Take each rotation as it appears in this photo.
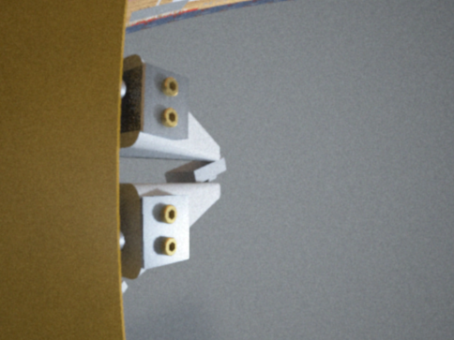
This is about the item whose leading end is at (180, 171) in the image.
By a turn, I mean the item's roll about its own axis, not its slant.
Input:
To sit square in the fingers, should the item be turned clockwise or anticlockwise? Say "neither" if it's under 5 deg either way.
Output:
Clockwise
